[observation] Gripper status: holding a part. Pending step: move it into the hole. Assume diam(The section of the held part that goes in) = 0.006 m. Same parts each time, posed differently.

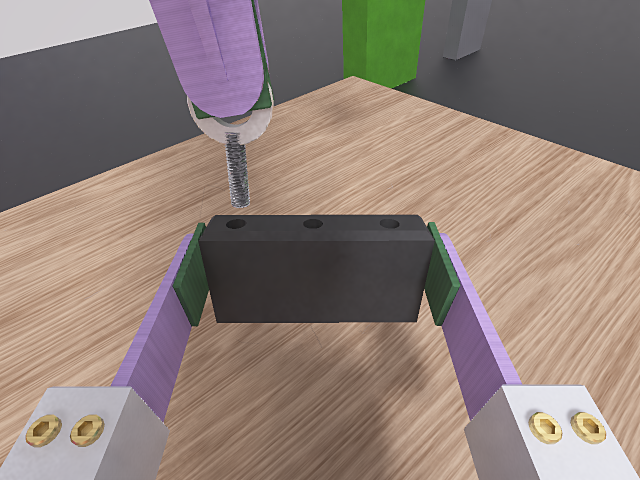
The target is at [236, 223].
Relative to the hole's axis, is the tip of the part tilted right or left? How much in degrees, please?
Left, 2 deg
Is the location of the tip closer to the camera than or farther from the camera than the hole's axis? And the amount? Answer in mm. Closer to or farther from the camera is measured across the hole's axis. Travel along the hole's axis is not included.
Closer, 1 mm
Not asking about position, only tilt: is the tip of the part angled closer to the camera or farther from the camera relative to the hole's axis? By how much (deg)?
Farther, 1 deg
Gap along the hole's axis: 7 mm

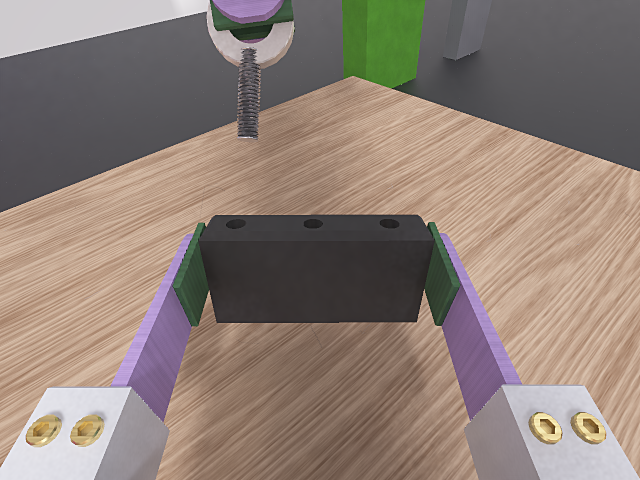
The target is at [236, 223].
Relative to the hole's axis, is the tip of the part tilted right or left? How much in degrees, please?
Left, 9 deg
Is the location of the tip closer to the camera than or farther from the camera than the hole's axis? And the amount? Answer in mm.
Closer, 7 mm
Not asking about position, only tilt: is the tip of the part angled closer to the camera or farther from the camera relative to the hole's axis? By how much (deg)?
Closer, 25 deg
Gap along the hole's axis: 29 mm

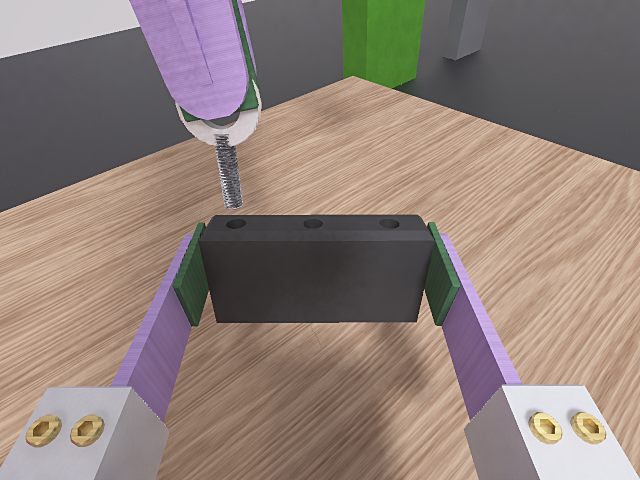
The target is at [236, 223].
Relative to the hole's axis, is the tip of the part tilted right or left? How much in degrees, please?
0 deg
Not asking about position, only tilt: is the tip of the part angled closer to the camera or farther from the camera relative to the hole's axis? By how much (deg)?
0 deg
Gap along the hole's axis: 7 mm

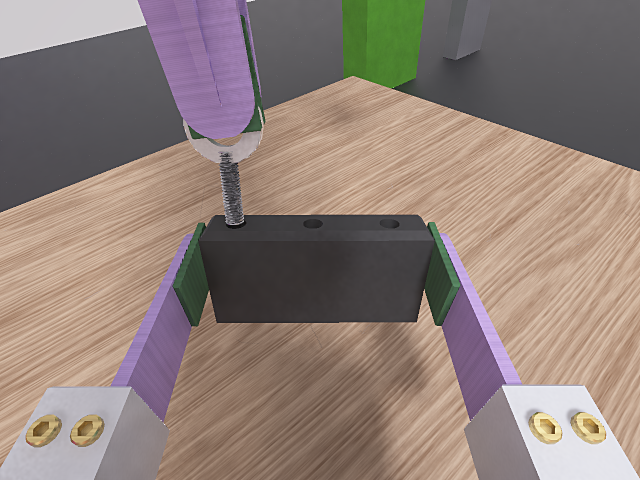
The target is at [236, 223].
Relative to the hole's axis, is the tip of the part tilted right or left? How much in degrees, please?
Left, 2 deg
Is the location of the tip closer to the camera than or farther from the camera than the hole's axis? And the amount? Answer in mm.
0 mm
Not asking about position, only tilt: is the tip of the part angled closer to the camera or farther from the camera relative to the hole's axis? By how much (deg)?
Closer, 8 deg
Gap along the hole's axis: 1 mm

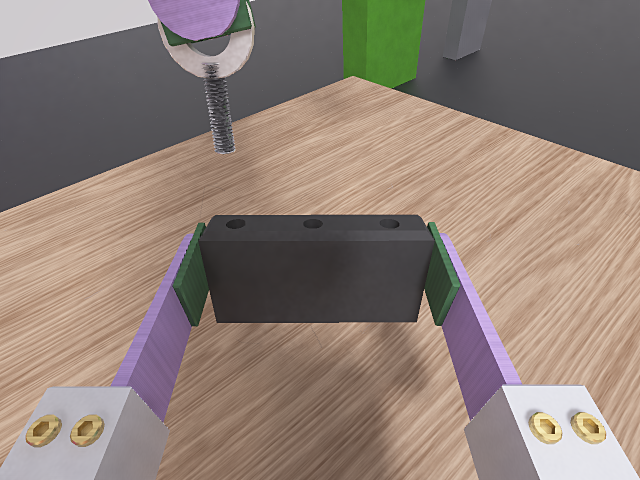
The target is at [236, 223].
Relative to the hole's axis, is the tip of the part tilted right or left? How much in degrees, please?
0 deg
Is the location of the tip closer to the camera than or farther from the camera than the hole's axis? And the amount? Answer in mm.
0 mm
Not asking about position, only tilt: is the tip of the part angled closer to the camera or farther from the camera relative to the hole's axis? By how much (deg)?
0 deg
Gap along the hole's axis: 24 mm

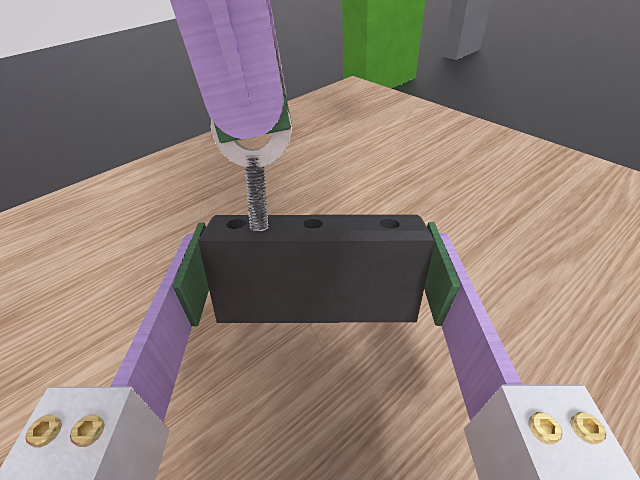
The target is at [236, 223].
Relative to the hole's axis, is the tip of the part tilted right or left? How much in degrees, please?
Left, 2 deg
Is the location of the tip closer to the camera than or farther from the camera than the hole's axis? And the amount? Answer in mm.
Closer, 6 mm
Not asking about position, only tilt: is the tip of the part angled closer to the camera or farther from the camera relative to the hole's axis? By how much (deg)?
Closer, 10 deg
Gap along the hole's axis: 1 mm

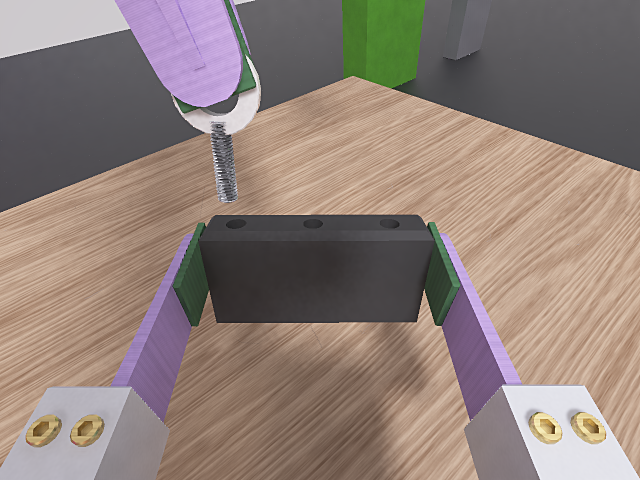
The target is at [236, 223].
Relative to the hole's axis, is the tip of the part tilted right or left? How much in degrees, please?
Left, 2 deg
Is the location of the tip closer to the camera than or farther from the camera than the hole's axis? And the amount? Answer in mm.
Closer, 4 mm
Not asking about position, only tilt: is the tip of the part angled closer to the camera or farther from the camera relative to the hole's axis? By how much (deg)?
0 deg
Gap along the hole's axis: 11 mm
